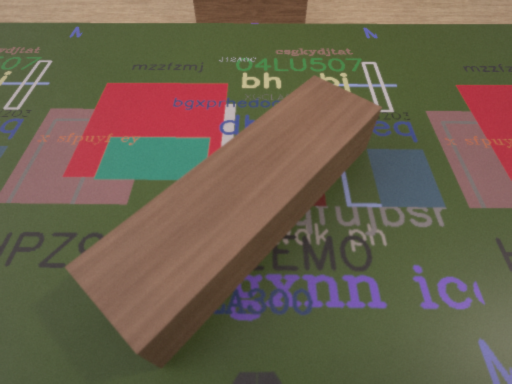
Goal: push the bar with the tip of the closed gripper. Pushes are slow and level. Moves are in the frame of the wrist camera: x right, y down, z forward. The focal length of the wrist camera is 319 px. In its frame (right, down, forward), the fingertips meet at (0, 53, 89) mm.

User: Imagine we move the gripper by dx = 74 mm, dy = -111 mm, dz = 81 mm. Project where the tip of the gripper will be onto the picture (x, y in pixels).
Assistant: (394, 82)

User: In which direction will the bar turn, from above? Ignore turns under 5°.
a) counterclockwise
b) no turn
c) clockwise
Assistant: b

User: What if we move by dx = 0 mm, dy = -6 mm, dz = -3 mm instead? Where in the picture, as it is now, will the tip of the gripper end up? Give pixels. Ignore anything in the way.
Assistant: (257, 365)

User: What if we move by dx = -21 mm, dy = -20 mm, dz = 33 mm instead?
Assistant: (202, 278)

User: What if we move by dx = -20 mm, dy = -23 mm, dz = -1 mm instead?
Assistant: (183, 299)
